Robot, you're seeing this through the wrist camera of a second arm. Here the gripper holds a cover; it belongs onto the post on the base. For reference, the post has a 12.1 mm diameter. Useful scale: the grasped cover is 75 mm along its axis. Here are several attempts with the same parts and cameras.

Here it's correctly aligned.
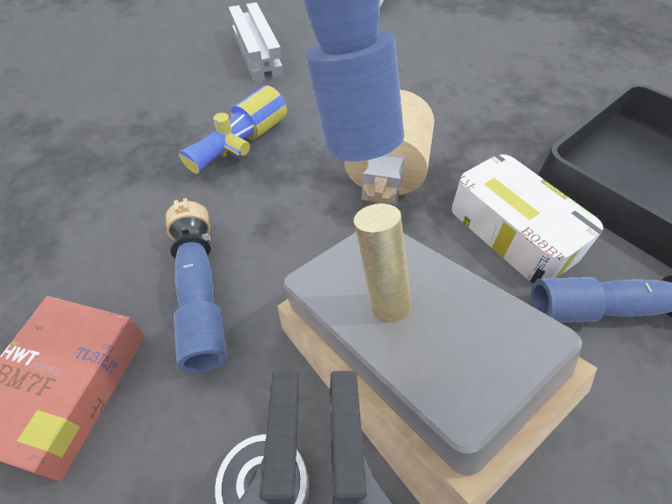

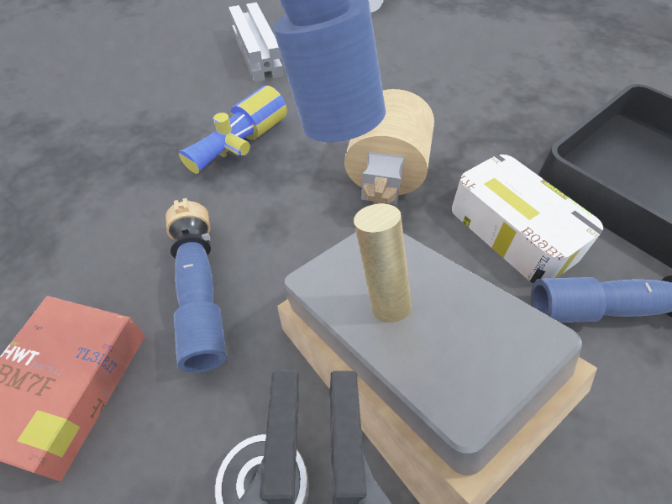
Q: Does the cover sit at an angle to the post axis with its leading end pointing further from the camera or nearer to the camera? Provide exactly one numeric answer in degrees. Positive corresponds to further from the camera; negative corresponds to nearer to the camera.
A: 3
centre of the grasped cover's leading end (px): (344, 120)
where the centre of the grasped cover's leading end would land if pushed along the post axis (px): (364, 227)
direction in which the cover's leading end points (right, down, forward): [0.22, 0.71, 0.67]
